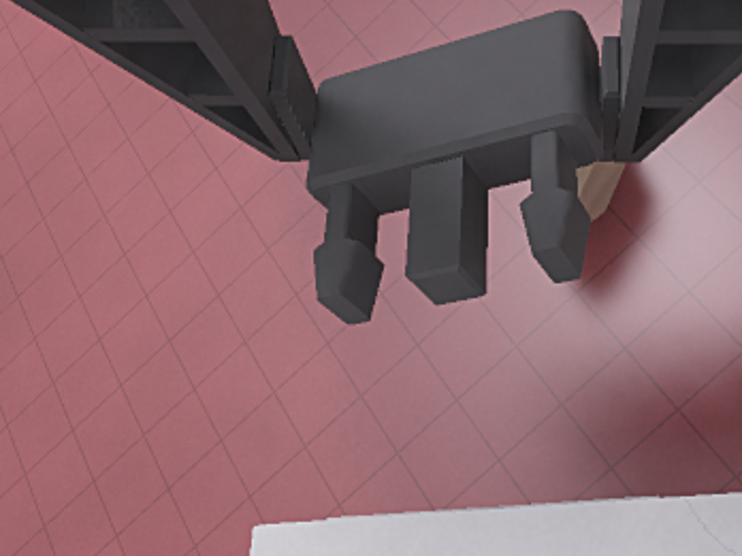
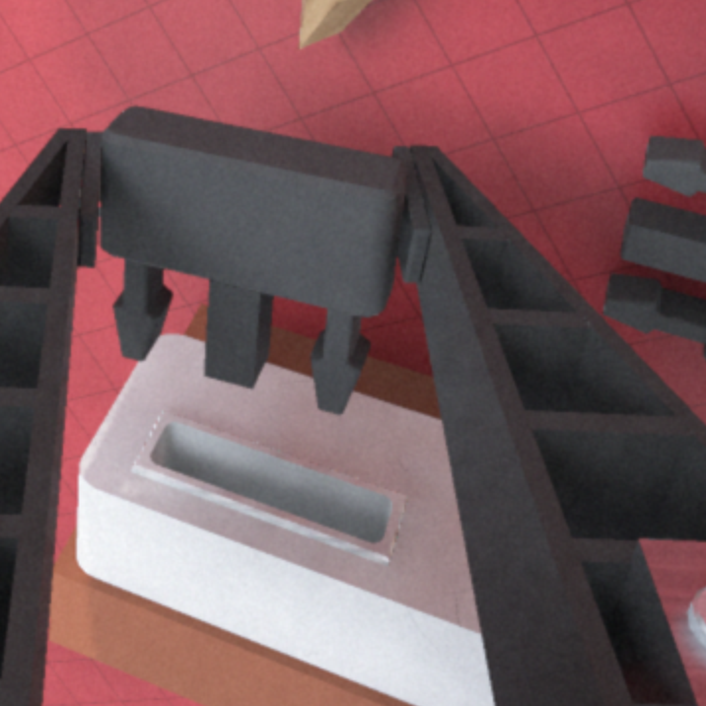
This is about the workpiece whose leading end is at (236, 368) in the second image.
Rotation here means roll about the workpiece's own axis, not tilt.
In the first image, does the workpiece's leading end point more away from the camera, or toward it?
toward
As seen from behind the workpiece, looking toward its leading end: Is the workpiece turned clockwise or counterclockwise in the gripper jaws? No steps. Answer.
clockwise
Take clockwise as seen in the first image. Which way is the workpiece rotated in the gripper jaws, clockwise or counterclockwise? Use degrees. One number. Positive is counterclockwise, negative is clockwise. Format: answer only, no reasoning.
21
